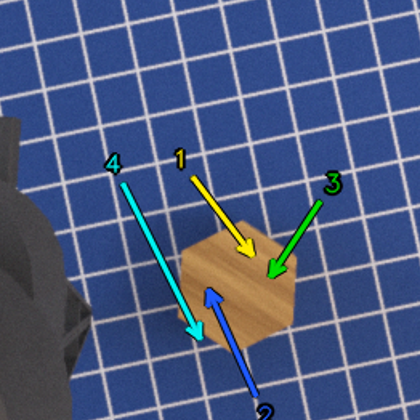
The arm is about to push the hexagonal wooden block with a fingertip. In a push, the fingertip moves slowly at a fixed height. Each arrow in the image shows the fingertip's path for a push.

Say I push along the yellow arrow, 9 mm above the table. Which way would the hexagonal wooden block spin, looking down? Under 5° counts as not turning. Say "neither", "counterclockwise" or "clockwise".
clockwise
